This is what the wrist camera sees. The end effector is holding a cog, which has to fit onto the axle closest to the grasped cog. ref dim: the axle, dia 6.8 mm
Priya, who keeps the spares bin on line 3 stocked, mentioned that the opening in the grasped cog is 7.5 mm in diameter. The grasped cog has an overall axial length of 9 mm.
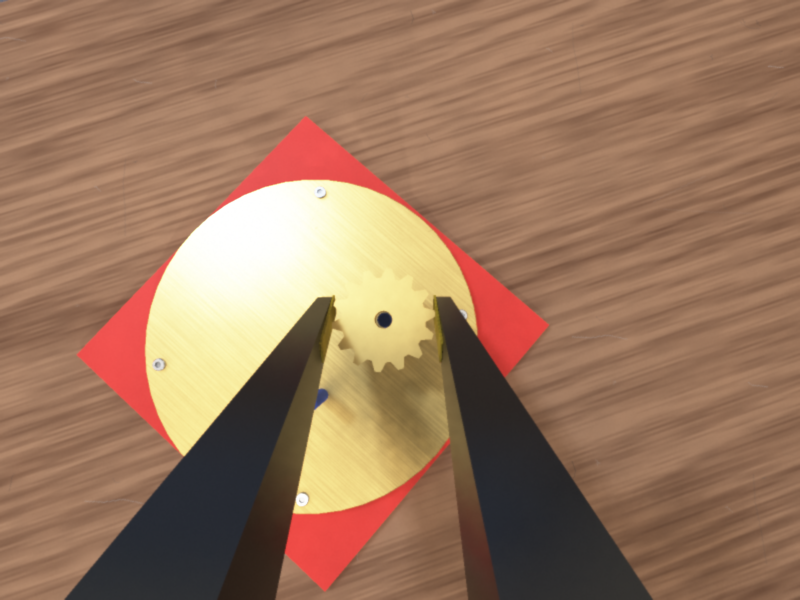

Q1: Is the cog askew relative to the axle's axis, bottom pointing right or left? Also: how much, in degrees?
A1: 0°
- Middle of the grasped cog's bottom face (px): (384, 320)
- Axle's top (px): (384, 319)
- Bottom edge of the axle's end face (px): (384, 325)
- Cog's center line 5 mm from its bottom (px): (383, 319)
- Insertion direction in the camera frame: [-0.01, 0.10, 1.00]
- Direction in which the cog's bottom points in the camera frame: [-0.01, 0.09, 1.00]
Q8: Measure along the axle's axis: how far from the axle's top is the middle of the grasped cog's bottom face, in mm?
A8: Hard to tell when looking along the axis: roughly 0 to 9 mm. A side view would settle it.
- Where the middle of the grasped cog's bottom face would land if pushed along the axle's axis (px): (384, 320)
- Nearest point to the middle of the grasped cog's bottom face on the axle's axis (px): (384, 319)
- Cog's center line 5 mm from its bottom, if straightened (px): (383, 319)
